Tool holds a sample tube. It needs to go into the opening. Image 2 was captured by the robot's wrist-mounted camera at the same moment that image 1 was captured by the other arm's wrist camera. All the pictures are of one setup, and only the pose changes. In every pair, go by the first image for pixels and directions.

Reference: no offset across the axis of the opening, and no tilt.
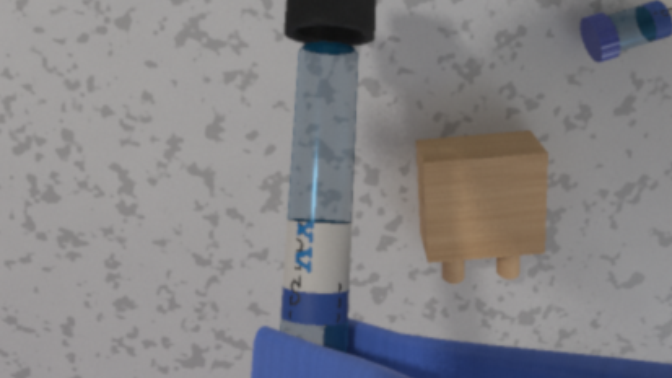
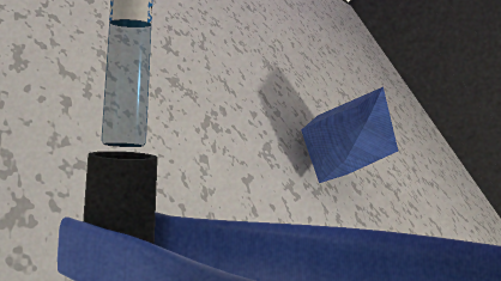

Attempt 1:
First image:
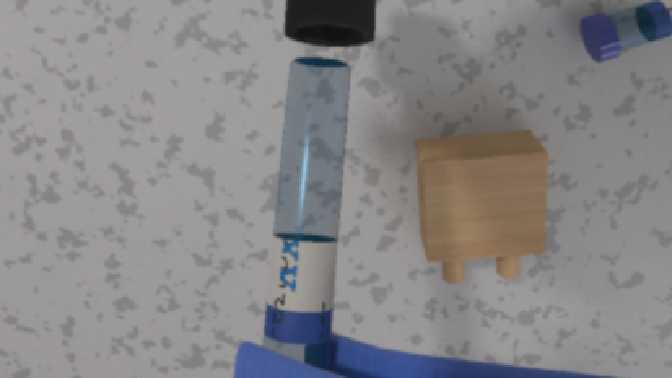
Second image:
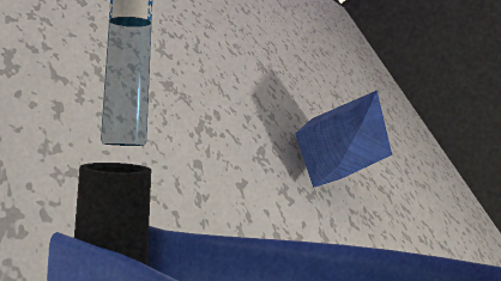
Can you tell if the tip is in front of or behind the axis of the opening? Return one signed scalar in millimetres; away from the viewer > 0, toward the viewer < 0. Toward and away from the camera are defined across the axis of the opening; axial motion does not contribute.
-0.9
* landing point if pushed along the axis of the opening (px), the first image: [322, 34]
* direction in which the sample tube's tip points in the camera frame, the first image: [0.08, -0.98, 0.20]

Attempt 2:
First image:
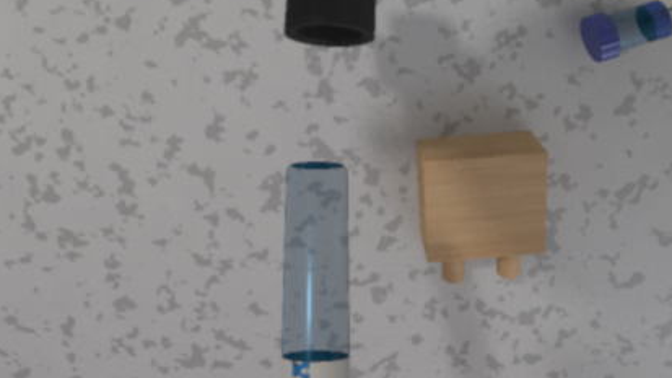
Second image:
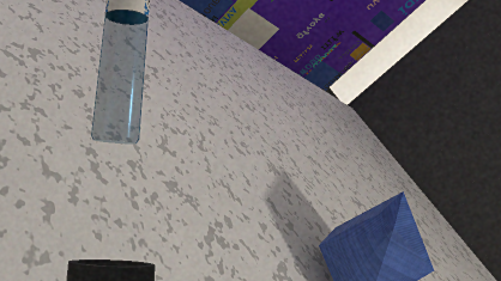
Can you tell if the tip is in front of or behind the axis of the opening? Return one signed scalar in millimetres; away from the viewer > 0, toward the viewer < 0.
3.0
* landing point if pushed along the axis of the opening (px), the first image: [323, 39]
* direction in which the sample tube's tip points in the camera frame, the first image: [0.00, -0.94, 0.34]

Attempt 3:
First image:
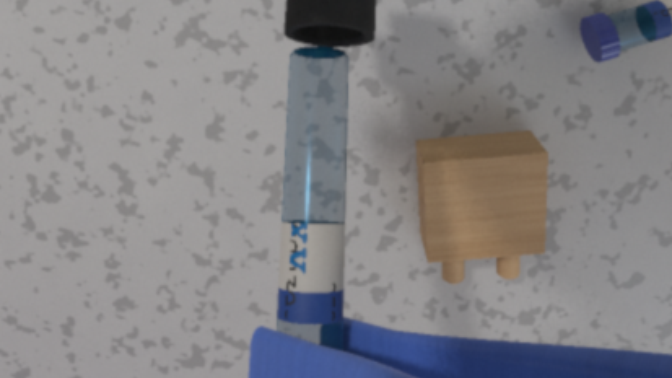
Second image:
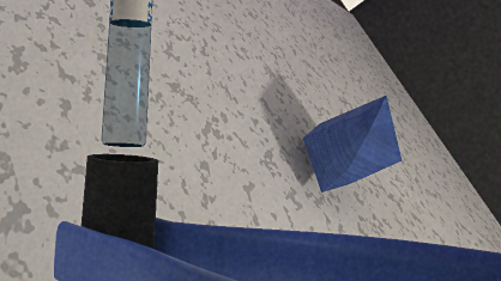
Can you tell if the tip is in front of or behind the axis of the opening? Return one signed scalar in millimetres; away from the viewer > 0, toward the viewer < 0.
2.3
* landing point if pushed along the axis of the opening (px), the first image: [320, 38]
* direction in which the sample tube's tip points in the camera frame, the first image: [0.03, -0.97, 0.24]
